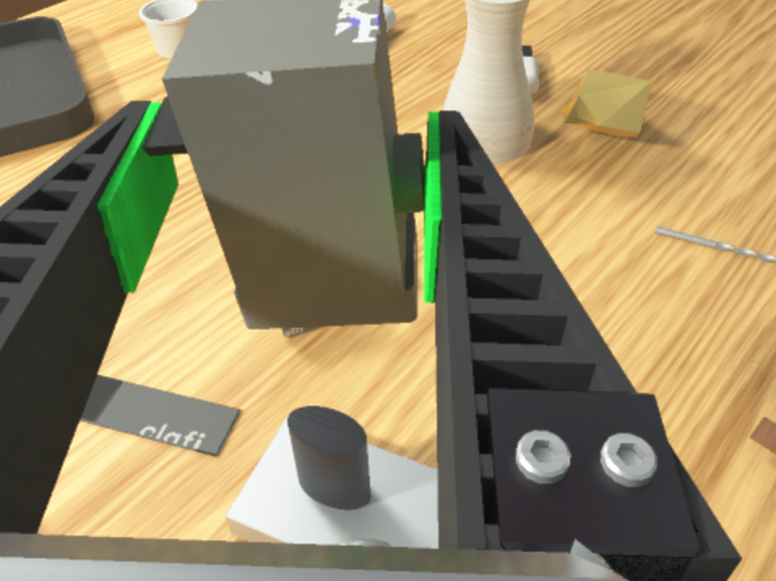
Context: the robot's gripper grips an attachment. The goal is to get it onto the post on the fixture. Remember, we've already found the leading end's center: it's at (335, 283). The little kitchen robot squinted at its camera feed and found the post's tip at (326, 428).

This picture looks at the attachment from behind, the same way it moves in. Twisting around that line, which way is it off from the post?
Counterclockwise.

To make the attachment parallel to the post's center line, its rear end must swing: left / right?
Right

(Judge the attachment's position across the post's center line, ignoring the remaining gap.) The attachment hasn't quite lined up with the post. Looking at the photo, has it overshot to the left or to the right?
It has overshot to the right.

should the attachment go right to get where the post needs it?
no

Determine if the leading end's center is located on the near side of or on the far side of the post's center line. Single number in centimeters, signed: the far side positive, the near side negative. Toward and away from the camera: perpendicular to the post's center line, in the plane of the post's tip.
-1.49

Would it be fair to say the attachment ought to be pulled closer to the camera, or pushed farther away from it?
pushed

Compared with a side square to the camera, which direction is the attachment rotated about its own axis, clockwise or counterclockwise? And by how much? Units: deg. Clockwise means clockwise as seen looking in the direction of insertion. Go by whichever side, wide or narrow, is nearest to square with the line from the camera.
14° clockwise
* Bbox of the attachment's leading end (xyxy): [244, 240, 418, 331]
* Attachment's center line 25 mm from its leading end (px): (313, 187)
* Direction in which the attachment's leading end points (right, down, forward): [0.10, 0.74, 0.66]
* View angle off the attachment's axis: 44°
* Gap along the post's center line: 7.15 cm
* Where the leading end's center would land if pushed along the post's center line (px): (354, 474)
